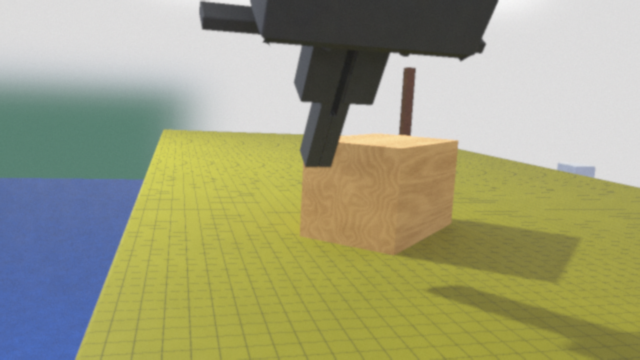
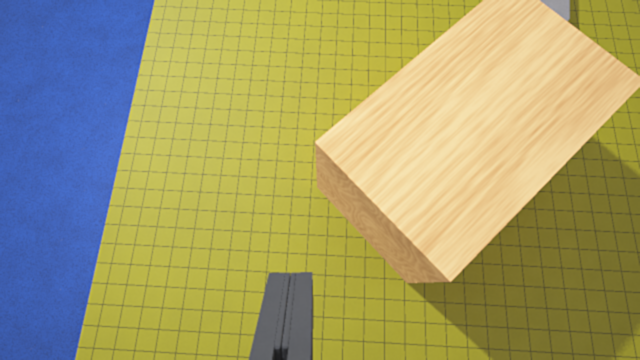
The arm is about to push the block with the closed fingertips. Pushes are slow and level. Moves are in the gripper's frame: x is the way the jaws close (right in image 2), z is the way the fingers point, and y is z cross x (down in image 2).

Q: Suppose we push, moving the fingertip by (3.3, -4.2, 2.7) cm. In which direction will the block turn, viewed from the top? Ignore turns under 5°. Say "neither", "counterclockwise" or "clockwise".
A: clockwise

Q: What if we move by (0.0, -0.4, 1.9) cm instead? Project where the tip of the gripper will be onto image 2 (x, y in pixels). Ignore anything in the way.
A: (294, 251)

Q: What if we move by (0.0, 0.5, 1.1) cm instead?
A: (294, 285)

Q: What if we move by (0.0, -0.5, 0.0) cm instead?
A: (290, 276)

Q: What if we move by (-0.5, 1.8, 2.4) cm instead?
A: (284, 292)

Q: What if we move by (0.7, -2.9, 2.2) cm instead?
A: (311, 185)

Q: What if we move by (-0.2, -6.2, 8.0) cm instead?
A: (293, 87)
